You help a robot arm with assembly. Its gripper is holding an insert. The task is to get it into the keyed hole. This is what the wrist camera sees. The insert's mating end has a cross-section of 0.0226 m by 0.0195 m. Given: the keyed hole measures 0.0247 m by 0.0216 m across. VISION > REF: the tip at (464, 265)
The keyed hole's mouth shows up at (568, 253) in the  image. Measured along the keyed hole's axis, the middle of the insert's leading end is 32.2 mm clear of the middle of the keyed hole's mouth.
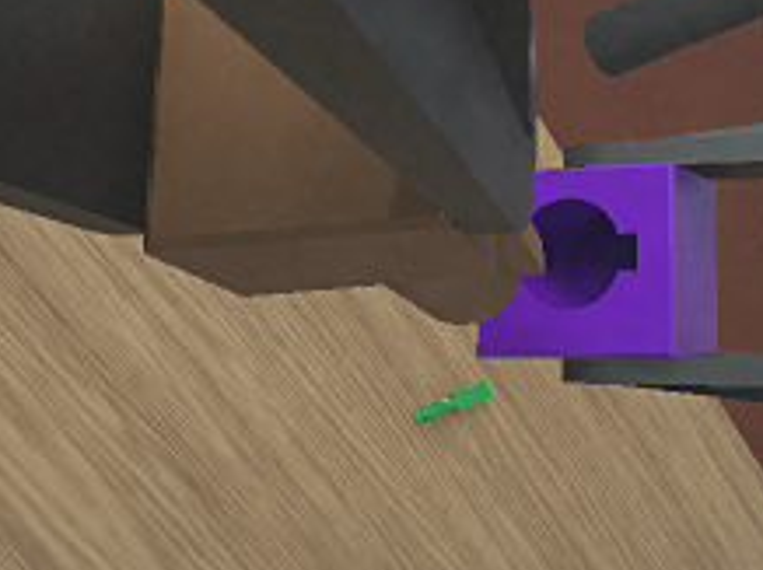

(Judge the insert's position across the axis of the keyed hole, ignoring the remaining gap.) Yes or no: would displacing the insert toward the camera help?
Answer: Yes
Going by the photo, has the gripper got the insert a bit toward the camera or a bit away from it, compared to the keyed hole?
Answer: A bit away from the camera, 4.9 mm.
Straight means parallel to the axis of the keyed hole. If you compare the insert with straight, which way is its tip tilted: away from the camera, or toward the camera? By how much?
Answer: Away from the camera, 15 degrees
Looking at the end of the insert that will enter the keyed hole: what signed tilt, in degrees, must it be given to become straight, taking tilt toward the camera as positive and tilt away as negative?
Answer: 15°
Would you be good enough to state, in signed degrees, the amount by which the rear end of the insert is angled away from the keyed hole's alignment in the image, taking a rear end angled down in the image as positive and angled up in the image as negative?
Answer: -11°
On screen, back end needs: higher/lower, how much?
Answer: Lower, 11°
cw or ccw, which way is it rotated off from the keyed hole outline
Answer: ccw
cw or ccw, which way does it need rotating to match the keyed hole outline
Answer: cw
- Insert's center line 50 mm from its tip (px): (384, 180)
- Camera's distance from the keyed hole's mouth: 20.4 cm
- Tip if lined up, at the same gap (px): (495, 243)
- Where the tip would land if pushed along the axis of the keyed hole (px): (541, 272)
